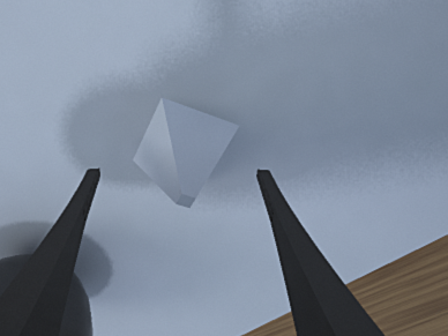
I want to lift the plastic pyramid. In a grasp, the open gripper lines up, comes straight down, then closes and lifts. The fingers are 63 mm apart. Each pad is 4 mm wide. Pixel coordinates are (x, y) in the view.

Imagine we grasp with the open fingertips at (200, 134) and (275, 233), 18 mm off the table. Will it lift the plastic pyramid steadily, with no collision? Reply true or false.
false
